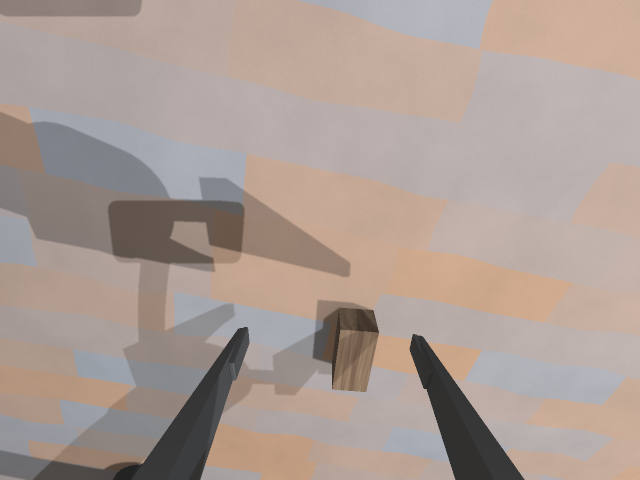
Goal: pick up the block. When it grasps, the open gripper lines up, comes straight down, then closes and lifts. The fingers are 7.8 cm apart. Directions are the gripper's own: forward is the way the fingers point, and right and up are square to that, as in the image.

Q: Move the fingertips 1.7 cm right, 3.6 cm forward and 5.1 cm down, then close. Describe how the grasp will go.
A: It's held firmly, and lifts cleanly.

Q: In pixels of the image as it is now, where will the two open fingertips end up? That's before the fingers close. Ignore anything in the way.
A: (293, 353) and (407, 358)

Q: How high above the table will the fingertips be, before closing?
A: 0.8 cm

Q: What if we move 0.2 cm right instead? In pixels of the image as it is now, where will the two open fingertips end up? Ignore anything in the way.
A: (254, 334) and (415, 341)

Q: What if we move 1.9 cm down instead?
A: (252, 363) and (404, 370)

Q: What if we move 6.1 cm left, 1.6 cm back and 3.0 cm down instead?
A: (119, 401) and (281, 409)

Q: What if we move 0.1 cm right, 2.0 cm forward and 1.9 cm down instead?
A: (262, 334) and (396, 340)

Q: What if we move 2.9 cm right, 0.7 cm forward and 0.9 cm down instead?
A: (310, 340) and (460, 347)

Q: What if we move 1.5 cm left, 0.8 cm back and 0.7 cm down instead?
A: (214, 357) and (381, 365)

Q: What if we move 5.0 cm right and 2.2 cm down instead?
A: (348, 370) and (501, 377)
